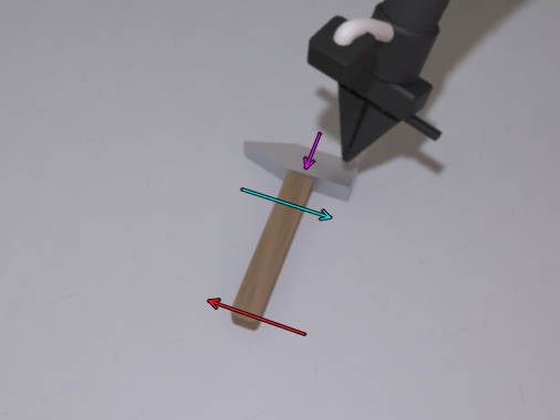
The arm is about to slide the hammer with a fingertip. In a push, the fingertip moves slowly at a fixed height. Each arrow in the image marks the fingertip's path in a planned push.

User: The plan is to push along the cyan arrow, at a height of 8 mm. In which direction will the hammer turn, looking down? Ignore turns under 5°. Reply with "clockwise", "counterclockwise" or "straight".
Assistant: counterclockwise
